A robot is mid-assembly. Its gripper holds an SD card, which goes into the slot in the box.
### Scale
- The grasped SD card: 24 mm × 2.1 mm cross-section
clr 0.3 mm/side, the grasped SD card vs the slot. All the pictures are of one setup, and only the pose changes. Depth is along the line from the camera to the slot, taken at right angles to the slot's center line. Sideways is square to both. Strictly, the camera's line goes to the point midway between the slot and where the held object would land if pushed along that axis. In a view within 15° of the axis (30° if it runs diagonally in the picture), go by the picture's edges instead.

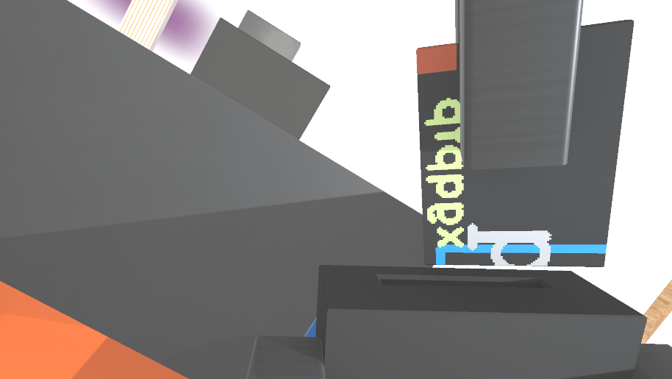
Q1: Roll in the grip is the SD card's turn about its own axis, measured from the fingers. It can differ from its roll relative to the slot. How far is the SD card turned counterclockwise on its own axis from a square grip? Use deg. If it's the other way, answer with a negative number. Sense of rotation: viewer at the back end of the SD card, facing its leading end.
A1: 0
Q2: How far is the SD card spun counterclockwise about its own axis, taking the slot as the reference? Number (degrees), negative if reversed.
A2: -18
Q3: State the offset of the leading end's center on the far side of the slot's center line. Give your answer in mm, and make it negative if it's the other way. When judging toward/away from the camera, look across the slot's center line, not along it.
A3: 2.7
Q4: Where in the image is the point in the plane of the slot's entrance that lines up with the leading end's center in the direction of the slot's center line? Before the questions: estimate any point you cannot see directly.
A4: (504, 282)

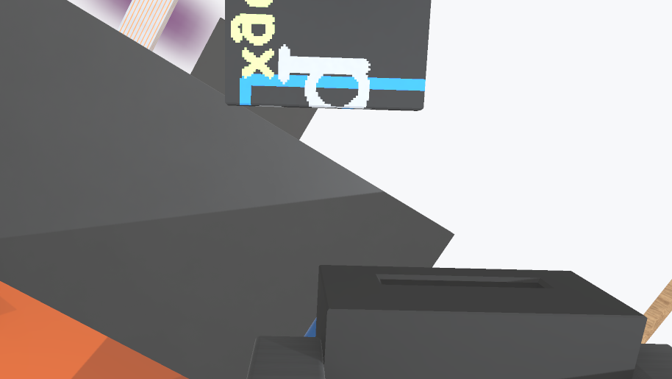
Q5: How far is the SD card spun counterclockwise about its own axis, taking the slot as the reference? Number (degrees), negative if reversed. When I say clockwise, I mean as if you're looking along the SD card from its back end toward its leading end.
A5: 1
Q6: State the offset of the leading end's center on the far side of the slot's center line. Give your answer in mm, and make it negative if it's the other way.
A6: -11.7
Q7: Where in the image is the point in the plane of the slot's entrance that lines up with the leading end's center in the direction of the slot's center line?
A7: (315, 294)

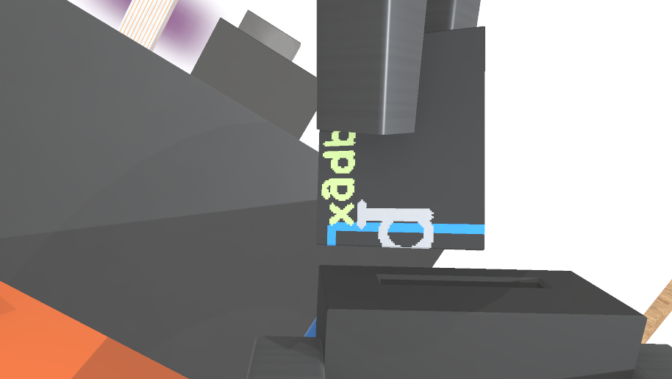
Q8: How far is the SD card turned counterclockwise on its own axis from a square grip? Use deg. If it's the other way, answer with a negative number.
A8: 24
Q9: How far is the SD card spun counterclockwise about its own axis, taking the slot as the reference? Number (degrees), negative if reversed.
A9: -19
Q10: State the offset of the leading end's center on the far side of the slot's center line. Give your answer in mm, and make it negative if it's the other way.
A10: -3.6
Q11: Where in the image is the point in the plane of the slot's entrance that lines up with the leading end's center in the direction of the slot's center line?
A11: (393, 279)

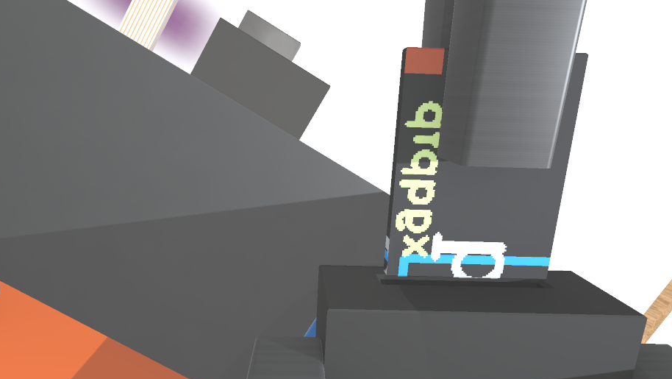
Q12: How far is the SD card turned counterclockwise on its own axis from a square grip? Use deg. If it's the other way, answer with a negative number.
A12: 0
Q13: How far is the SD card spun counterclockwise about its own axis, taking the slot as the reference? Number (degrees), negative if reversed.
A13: 0
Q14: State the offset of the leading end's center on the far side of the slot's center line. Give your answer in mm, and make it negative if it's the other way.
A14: 0.0
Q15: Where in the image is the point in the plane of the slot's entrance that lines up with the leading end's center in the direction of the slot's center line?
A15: (463, 281)

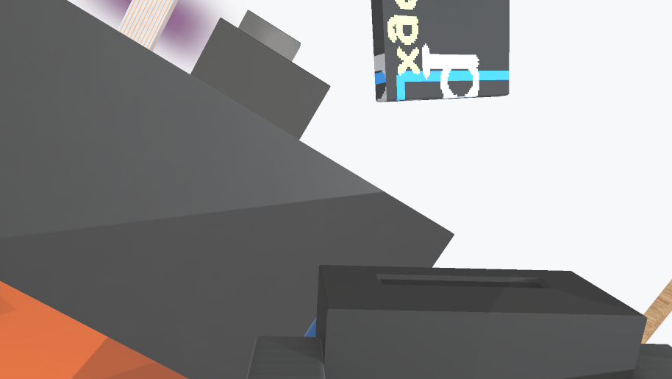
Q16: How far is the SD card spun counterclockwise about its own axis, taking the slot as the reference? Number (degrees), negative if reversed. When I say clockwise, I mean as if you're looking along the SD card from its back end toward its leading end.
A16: 28
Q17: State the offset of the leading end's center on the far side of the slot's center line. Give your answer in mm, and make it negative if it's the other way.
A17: 0.3
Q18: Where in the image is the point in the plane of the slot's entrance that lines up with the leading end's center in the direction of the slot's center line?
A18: (427, 274)

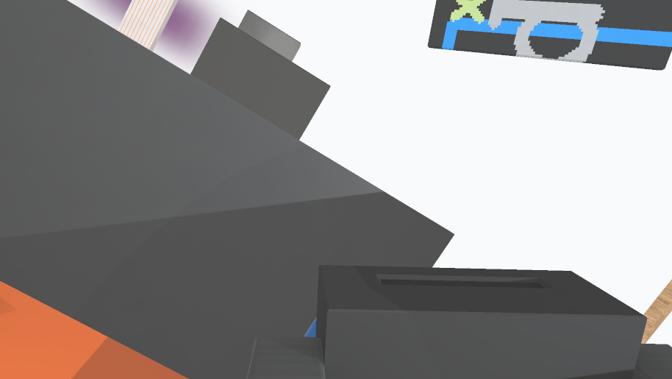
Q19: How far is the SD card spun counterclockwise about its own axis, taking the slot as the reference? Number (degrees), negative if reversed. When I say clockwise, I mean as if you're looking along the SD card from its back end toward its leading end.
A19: -27
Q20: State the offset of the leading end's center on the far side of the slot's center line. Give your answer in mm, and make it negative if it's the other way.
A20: -7.4
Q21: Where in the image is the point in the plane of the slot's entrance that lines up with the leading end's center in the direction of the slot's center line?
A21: (494, 307)

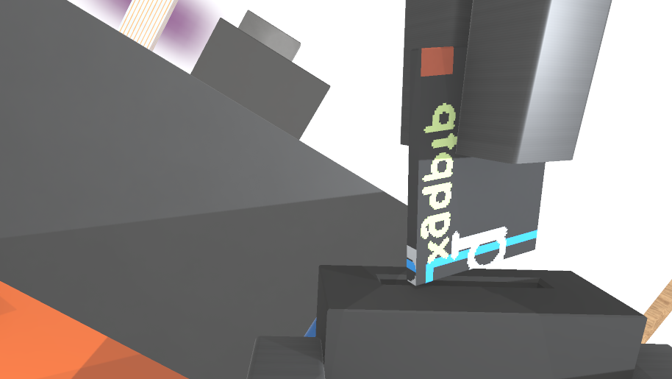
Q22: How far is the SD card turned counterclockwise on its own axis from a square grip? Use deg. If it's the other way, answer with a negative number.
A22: 0
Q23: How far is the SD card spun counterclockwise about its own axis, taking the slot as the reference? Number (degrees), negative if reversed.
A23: 23
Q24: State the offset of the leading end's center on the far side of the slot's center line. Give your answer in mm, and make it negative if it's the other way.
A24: 2.8
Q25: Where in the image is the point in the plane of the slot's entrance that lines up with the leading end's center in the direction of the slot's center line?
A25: (472, 276)

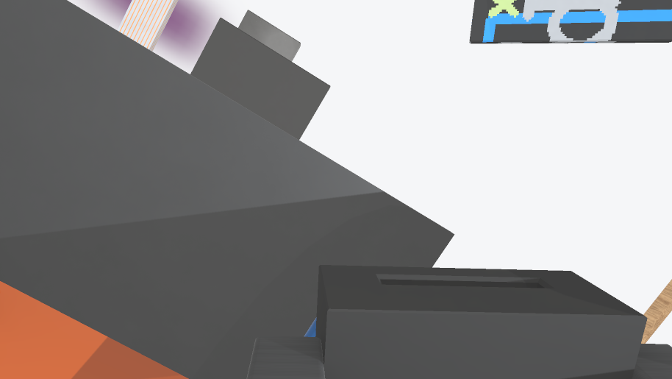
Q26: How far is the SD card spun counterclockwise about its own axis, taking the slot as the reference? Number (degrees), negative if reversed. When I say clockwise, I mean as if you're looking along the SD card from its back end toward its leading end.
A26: -21
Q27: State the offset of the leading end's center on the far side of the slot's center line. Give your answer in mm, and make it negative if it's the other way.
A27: 5.2
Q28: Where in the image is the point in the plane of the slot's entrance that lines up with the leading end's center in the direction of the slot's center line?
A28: (523, 280)
